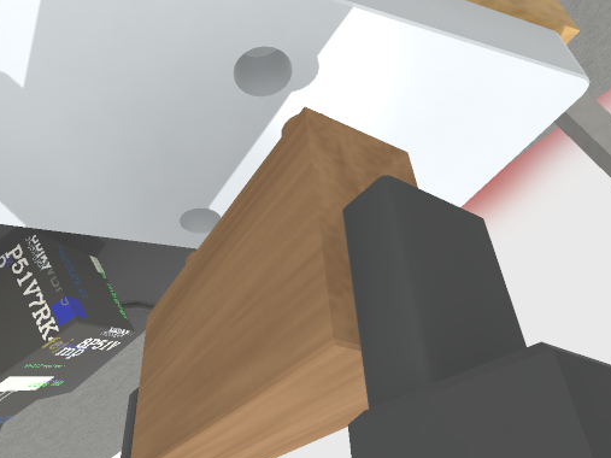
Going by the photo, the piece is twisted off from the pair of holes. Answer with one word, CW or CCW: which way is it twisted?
CW
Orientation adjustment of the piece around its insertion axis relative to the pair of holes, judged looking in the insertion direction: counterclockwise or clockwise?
counterclockwise
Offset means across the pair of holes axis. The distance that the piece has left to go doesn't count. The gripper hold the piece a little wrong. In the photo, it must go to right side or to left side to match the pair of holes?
Left side
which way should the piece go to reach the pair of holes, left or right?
left
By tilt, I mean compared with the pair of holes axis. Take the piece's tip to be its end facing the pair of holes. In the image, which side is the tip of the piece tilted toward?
Right
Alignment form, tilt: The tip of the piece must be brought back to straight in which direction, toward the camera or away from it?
The tip must be brought back 3° toward the camera.
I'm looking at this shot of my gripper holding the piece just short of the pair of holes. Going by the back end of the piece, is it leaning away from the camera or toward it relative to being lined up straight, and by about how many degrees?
Toward the camera, 3°
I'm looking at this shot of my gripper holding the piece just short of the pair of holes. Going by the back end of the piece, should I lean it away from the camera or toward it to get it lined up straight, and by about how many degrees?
Away from the camera, 3°
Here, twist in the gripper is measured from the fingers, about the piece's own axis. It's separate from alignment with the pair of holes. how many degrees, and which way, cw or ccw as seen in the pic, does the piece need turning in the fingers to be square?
2° cw
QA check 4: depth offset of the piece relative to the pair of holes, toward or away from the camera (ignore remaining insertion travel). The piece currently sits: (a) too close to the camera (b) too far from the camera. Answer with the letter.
b
